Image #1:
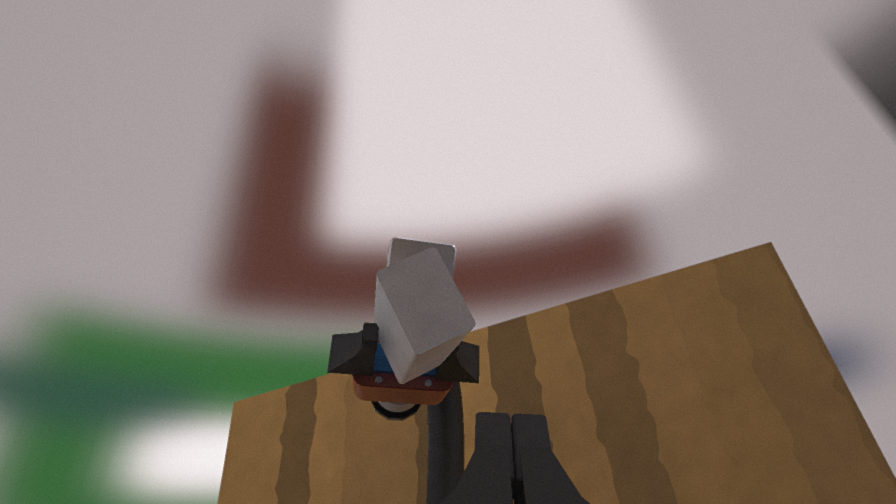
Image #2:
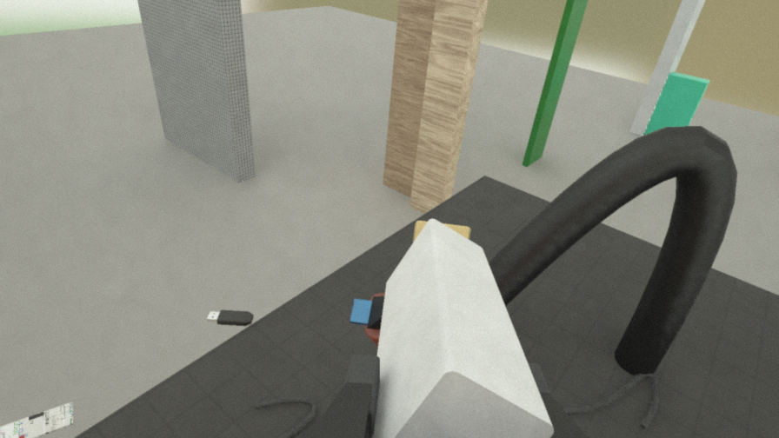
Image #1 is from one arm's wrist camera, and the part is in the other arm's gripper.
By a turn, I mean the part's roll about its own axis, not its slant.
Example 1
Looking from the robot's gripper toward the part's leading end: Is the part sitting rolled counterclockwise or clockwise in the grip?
clockwise

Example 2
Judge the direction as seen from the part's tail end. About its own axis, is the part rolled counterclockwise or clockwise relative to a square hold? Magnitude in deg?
31° clockwise
